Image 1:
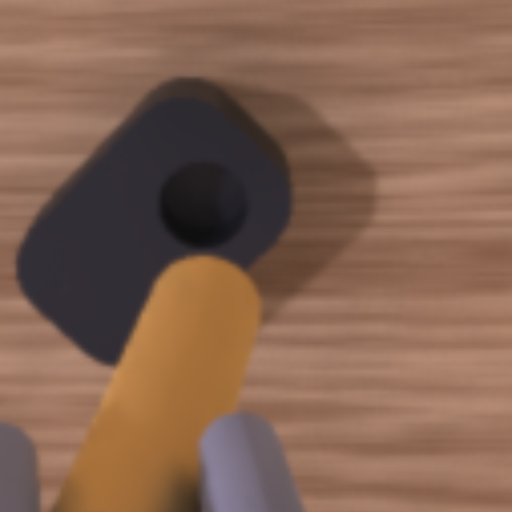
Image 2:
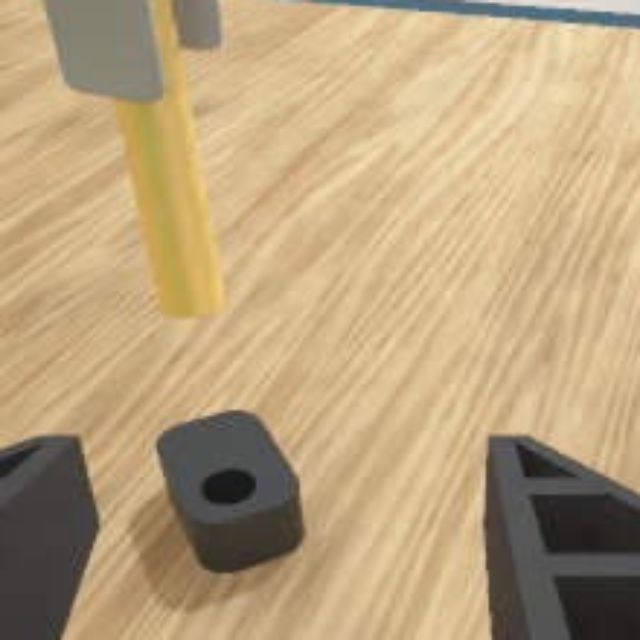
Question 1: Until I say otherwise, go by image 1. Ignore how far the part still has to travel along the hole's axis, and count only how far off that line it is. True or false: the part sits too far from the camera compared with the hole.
False
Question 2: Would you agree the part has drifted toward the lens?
Yes
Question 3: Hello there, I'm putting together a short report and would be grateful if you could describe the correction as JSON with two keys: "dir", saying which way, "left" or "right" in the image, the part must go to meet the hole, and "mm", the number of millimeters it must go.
{"dir": "left", "mm": 2.5}
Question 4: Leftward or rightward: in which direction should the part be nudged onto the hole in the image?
Leftward
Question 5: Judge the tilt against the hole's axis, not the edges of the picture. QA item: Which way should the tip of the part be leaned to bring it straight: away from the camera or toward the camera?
The tip should be leaned 6° away from the camera.
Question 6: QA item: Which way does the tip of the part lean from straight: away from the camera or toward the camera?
The tip leans 6° toward the camera.
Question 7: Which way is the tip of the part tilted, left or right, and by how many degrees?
Right, 6 degrees
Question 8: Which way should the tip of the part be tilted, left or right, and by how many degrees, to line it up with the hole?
Left, 6 degrees
